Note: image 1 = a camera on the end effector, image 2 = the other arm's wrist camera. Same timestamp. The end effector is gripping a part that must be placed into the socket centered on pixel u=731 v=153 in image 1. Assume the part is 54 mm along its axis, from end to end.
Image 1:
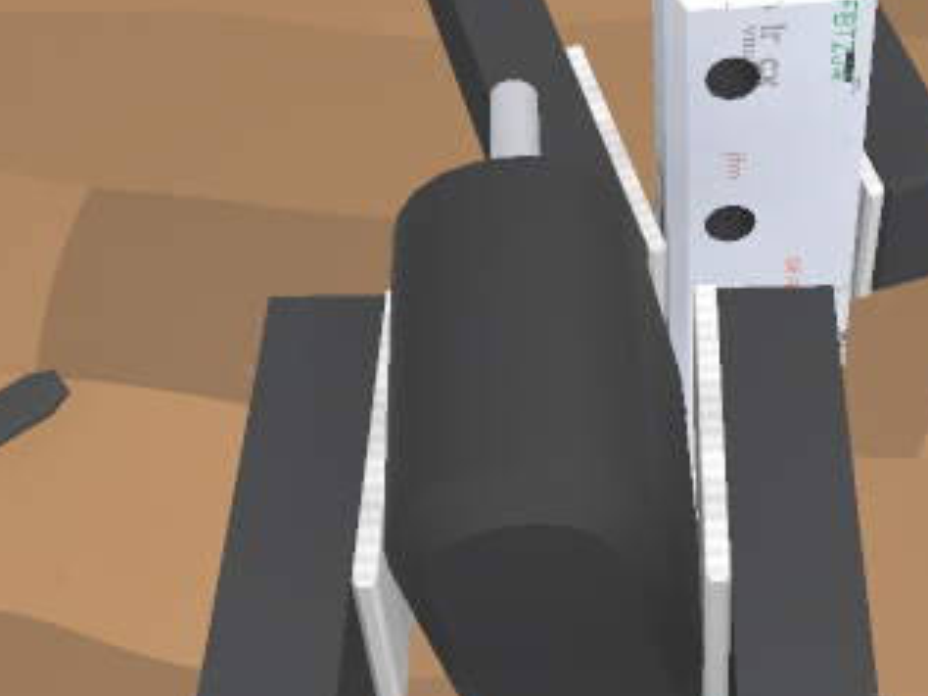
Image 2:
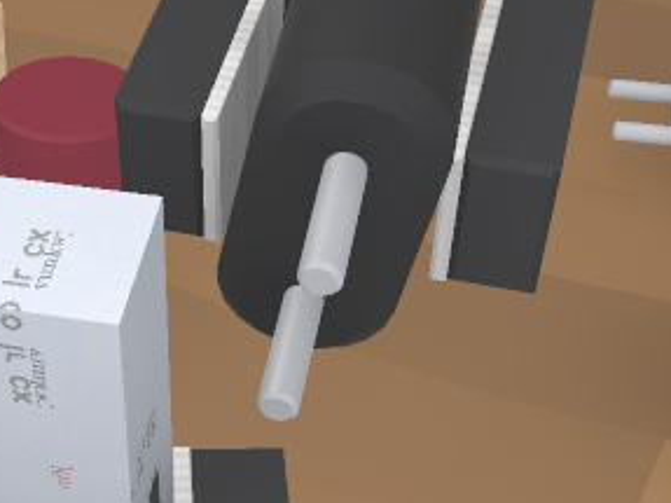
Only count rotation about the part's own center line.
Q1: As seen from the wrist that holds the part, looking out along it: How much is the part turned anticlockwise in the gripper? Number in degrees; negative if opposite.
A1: 11
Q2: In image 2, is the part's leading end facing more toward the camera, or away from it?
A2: Toward
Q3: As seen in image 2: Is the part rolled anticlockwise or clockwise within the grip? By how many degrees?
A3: Clockwise, 11°
